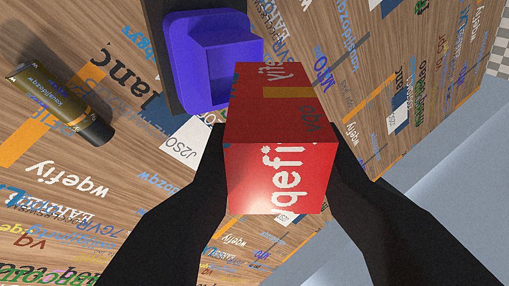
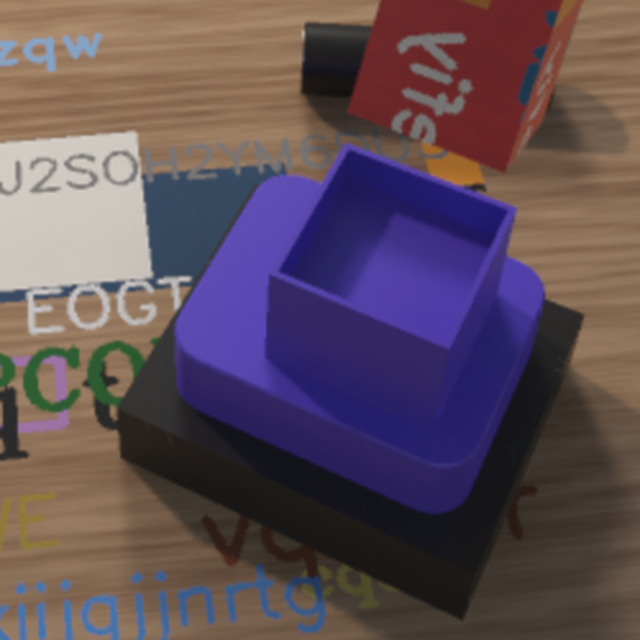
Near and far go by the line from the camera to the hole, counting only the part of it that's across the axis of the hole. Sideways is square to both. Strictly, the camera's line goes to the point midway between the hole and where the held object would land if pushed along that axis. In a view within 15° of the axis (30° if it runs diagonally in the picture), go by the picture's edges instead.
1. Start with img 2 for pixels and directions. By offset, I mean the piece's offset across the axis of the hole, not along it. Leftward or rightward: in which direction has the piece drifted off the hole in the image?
Rightward
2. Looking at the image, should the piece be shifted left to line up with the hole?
Yes
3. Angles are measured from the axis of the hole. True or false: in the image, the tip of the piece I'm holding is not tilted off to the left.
False
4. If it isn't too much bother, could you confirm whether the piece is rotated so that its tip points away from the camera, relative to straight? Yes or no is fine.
No
